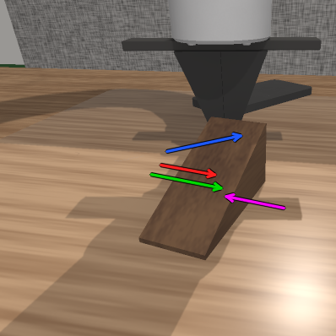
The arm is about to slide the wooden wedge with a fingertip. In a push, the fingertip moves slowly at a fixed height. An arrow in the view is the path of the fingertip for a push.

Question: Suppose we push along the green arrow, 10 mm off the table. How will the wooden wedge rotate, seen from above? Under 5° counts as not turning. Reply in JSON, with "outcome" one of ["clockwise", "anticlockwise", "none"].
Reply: {"outcome": "anticlockwise"}
